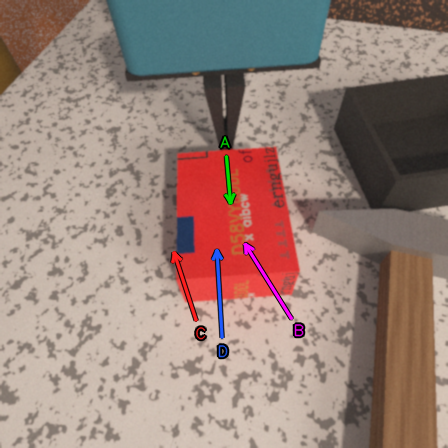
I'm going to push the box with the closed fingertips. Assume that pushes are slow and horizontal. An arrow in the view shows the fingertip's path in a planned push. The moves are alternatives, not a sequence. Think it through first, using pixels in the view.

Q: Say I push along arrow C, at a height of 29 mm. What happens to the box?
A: Center of mass: (232, 221)
Path: (196, 319) to (174, 253)
Looking along the push, its line passes 45 mm left of the center of mass.
Pushing on the left turns it clockwise.
Answer: It slides, and turns clockwise by about 25° (seen from above).

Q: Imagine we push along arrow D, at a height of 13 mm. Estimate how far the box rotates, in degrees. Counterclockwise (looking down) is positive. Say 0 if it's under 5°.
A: Center of mass: (232, 221)
Path: (222, 337) to (216, 250)
Looking along the push, its line passes 12 mm left of the center of mass.
Pushing on the left turns it clockwise.
Answer: -6
